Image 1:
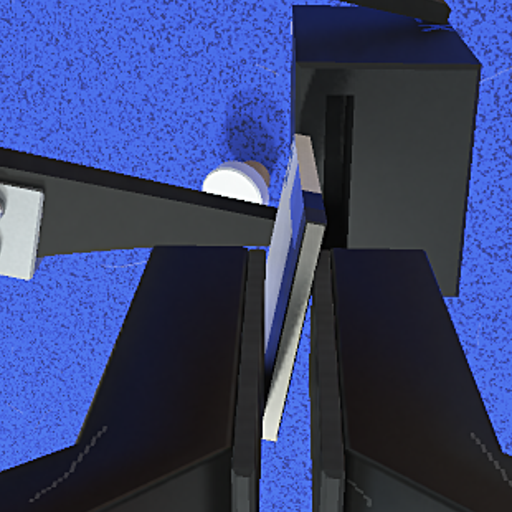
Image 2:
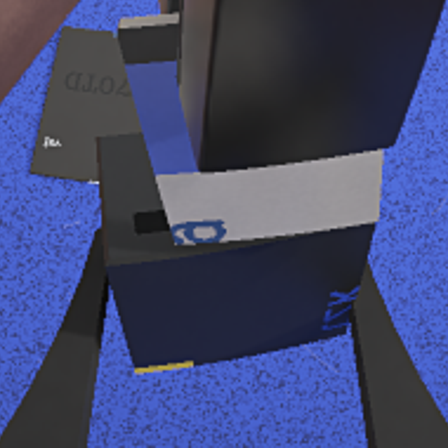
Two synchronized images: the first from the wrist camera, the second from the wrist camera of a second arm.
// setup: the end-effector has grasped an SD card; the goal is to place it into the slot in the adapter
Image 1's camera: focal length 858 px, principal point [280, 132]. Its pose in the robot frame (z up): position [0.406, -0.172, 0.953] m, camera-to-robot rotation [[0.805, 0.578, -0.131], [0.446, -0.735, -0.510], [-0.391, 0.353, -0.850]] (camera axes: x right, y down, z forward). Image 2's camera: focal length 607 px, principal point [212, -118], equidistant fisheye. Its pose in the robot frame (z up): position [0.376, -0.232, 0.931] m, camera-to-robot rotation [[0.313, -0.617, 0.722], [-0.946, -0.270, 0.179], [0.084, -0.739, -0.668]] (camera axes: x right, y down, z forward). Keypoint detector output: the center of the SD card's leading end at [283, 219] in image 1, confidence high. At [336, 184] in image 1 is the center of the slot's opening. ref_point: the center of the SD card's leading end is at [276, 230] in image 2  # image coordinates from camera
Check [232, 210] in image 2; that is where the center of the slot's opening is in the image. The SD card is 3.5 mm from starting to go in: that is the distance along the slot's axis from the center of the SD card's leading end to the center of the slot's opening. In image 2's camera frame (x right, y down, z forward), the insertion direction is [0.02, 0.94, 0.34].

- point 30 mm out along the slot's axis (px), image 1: [355, 304]
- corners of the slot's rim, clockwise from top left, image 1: [326, 94], [354, 95], [346, 266], [320, 266]
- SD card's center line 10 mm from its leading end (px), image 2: [270, 177]
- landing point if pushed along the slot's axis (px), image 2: [275, 246]
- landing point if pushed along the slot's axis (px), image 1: [283, 208]
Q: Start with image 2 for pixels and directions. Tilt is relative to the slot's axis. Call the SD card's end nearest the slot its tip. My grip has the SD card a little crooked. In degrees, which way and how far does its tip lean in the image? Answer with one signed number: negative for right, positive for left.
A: -6.2°
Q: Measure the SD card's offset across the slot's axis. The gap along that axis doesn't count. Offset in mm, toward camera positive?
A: 6.0 mm
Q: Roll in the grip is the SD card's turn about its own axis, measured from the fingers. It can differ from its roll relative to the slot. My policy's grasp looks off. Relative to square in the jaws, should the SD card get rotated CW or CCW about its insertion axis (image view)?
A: CCW
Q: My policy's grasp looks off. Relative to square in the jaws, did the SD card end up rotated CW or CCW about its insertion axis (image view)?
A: CW
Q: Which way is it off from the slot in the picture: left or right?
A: Right
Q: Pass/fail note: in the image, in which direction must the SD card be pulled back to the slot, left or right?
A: Left
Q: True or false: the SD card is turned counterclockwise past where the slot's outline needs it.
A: False
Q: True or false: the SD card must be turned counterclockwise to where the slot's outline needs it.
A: True
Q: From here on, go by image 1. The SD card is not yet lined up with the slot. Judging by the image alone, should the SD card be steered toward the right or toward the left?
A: Toward the right
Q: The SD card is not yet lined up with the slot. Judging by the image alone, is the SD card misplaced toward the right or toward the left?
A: Toward the left
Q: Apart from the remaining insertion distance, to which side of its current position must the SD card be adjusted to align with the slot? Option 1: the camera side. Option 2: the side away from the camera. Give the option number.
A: 1
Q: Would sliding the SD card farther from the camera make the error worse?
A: Yes
